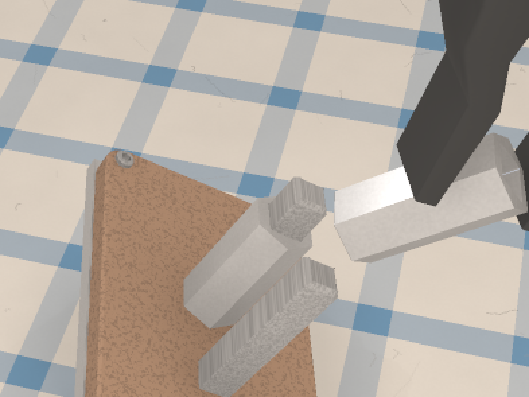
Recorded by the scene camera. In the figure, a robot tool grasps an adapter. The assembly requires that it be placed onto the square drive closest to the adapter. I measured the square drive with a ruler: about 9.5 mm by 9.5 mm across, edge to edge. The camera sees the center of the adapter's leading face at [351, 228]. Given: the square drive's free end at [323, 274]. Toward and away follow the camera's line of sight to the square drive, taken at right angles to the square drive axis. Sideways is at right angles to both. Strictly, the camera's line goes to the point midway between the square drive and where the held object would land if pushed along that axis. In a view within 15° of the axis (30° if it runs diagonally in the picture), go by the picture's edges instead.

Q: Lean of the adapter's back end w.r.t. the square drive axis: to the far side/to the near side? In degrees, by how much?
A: Far side, 6.6°
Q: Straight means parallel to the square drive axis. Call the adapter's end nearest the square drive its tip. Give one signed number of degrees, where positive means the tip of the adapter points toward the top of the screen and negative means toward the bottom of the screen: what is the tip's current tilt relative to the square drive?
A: 23.2
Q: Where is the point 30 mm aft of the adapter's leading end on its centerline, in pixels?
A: [475, 184]
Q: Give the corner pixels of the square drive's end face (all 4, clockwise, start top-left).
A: [308, 256], [335, 267], [338, 292], [311, 281]
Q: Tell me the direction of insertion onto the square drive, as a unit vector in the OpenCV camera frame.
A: [-0.49, 0.54, 0.68]
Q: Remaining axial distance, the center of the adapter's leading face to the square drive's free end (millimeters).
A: 13.6 mm
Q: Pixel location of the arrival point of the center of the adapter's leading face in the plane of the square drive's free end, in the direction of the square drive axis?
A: [316, 262]
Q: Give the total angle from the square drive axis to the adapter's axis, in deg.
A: 24.1°
